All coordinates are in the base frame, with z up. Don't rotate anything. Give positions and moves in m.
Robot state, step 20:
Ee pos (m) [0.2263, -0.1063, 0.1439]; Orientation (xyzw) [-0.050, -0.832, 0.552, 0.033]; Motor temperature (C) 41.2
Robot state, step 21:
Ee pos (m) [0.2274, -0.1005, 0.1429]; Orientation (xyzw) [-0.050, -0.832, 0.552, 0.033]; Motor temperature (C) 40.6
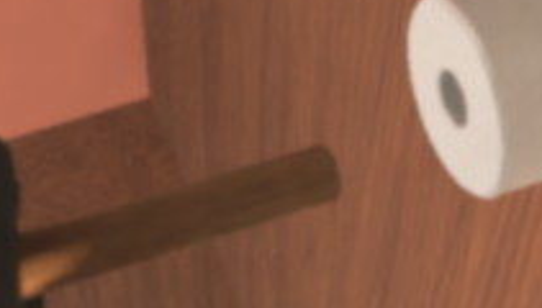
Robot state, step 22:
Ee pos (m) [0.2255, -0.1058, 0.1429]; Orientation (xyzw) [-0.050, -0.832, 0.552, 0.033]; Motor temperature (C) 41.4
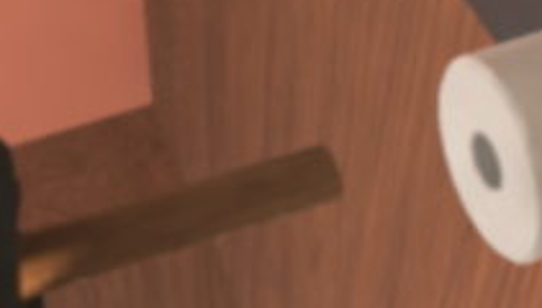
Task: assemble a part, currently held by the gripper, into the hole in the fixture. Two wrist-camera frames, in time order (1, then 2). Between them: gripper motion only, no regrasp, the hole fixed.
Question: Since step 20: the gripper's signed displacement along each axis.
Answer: [-0.0008, 0.0005, -0.0010]
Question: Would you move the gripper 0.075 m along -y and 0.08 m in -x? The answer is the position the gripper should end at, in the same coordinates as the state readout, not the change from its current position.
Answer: [0.1455, -0.1808, 0.1429]
